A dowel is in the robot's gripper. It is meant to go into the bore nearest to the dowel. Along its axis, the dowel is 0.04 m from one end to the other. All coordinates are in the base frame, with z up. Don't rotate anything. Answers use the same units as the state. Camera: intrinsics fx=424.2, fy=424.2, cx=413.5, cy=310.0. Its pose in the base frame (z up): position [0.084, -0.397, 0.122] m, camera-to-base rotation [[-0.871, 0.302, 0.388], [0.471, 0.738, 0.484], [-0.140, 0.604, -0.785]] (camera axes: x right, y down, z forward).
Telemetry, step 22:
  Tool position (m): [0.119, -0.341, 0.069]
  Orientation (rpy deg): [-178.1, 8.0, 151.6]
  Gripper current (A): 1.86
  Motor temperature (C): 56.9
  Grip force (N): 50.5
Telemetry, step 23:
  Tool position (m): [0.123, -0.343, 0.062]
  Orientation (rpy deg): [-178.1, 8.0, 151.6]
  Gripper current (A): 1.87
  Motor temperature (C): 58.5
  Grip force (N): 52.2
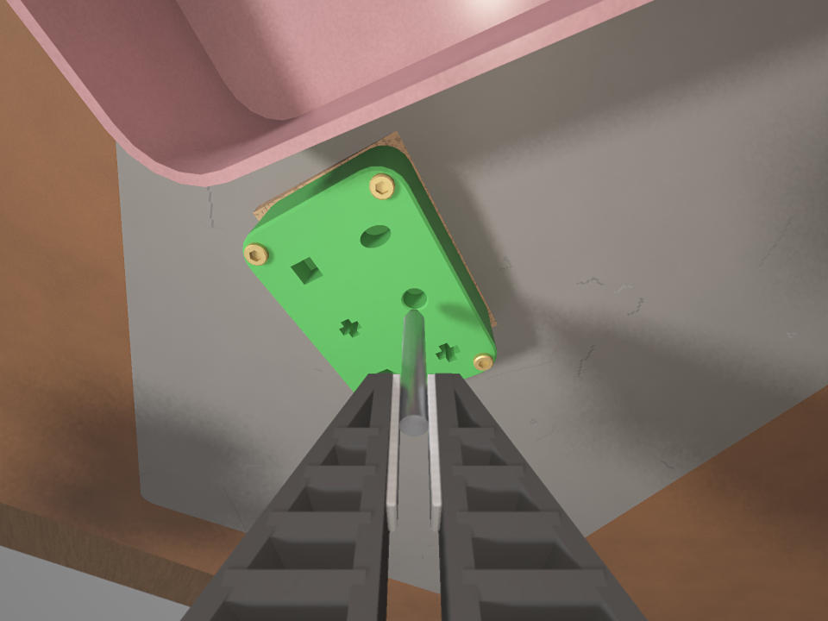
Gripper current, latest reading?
1.87 A
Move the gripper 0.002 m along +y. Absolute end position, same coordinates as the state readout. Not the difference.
[0.123, -0.341, 0.062]
